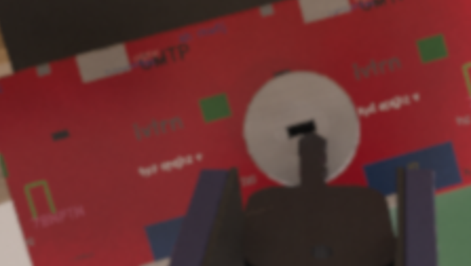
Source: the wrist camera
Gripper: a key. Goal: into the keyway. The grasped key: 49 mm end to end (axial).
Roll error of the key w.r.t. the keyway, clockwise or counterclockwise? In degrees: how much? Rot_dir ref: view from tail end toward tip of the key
17° clockwise
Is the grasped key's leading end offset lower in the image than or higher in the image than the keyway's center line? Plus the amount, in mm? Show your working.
Tip at [312, 137], keyway at [301, 129]
Gap along the axis ≈ 2.3 mm
Pushed straight in, it lands at [312, 138]
Its miss has a component of 9.2 px down in the image
Scale that way ≈ 4.5 px/mm
Offset = 9.2 / 4.5 = 2.0 mm
=> 2.0 mm lower
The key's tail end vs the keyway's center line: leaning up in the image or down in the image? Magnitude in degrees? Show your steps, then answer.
Tip at [312, 137]
30 mm back along its center line: [318, 215]
If it were straight, that would be at [304, 127]
The difference has a component of 87.1 px down in the image
At about 5.35 px/mm, that's 87.1 / 5.35 = 16.3 mm
Its tail end leans asin(16.3 / 30) = 33° that way, so its tip points up in the image
=> 33° down
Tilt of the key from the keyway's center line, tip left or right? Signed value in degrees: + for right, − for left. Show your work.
Tip at [312, 137]
30 mm back along its center line: [318, 215]
If it were straight, that would be at [304, 127]
The difference has a component of 11.7 px right
At about 5.37 px/mm, that's 11.7 / 5.37 = 2.2 mm
Its tail end leans asin(2.2 / 30) = 4° that way, so its tip points left
=> -4
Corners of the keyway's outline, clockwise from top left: [285, 126], [314, 118], [317, 131], [288, 139]
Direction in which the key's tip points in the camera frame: [-0.13, -0.58, 0.81]
